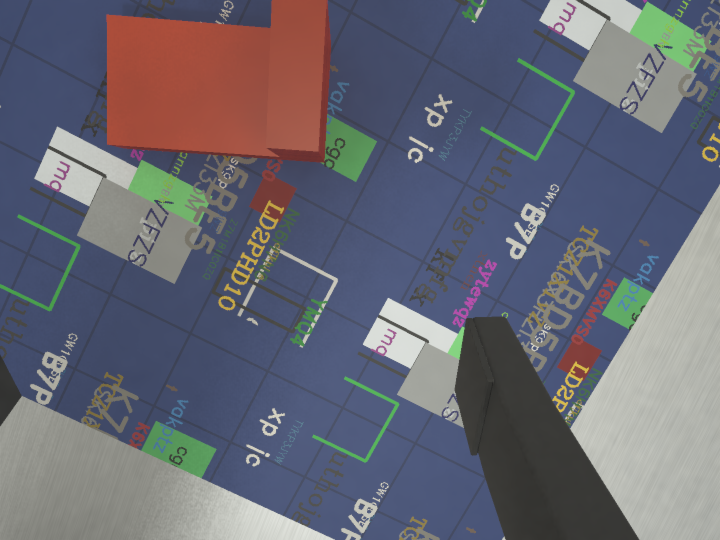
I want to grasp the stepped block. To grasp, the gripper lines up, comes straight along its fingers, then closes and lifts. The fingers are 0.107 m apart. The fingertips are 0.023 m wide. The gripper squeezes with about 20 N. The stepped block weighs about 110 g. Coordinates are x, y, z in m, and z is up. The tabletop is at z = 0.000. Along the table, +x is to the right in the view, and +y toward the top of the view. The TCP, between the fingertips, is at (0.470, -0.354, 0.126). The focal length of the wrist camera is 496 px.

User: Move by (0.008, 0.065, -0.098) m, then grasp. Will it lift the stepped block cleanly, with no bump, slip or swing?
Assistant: Yes

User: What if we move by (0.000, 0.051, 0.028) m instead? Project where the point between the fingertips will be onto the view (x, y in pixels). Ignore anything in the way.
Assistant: (187, 114)

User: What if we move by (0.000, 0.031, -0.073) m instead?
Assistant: (274, 214)

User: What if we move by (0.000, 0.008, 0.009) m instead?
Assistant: (224, 337)

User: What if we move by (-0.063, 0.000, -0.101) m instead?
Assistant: (140, 285)

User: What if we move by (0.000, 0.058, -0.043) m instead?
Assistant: (258, 131)

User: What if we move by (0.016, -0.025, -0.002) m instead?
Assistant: (306, 450)

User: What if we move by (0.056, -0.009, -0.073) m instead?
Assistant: (423, 317)

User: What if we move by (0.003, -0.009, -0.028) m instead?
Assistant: (266, 355)
